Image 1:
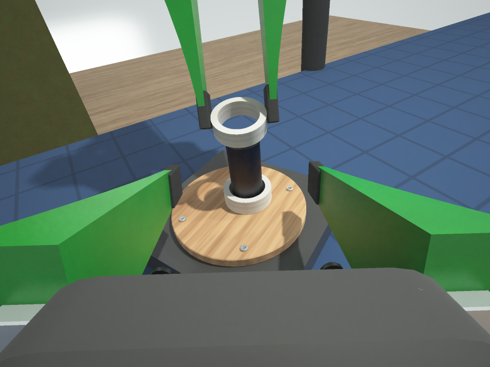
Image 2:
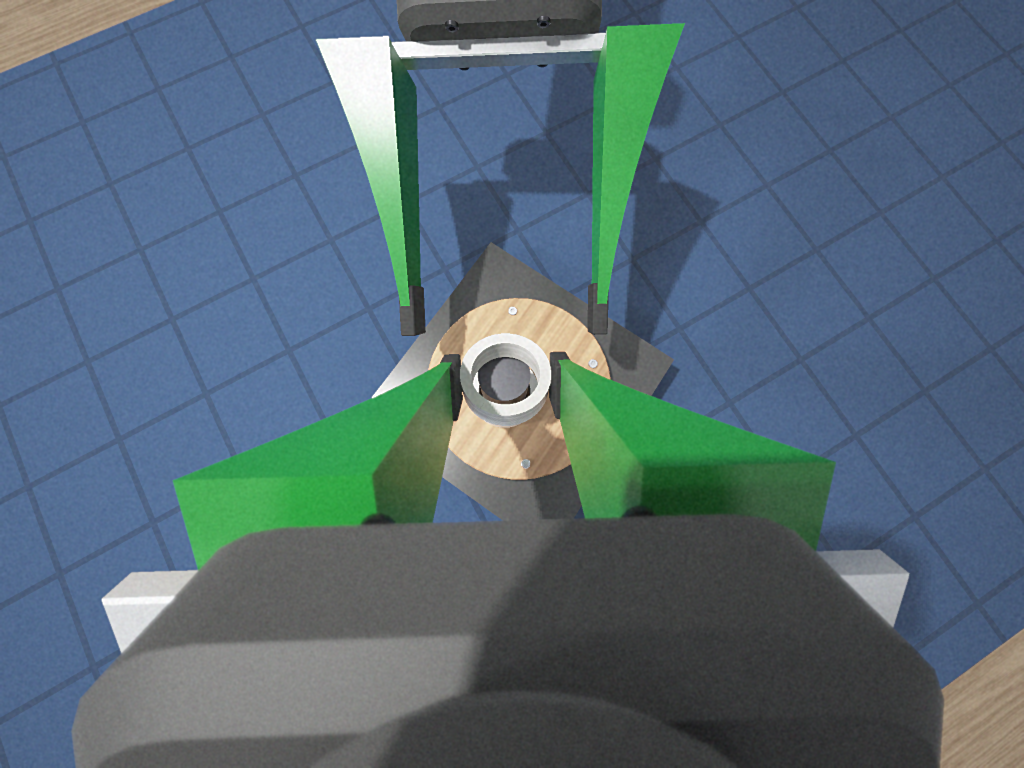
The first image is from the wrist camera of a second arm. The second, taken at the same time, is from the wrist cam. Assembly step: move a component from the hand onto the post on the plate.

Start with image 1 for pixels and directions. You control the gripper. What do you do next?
Swing the component's upper end 14° farther from the camera, pivoting on its lower end. Move the component 5.6 mm closer to the camera. Then guide it straight on.
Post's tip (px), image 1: [242, 140]
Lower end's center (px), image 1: [240, 128]
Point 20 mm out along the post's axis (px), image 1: [239, 110]
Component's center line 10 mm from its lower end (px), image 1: [238, 116]
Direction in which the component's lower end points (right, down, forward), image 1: [0.07, 0.60, 0.80]
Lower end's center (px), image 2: [505, 385]
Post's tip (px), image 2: [504, 374]
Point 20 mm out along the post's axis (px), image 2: [503, 362]
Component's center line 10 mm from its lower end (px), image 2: [505, 374]
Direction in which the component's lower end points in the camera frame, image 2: [-0.02, 0.42, 0.91]
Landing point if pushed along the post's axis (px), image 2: [505, 388]
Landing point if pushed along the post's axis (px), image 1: [241, 136]
